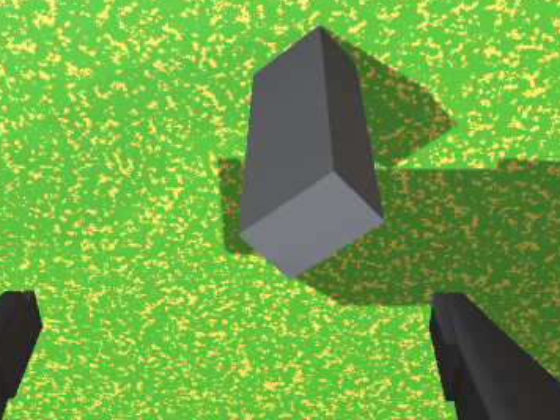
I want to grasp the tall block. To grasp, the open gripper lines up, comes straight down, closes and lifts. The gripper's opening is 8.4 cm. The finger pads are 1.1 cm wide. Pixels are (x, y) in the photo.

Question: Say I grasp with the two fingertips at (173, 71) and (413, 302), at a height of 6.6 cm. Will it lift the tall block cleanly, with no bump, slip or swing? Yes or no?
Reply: Yes
